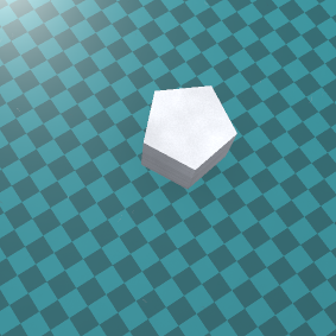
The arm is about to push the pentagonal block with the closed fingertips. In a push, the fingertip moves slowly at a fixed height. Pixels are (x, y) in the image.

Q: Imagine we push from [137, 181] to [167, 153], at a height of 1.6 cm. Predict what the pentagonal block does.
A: It slides along with almost no turn.
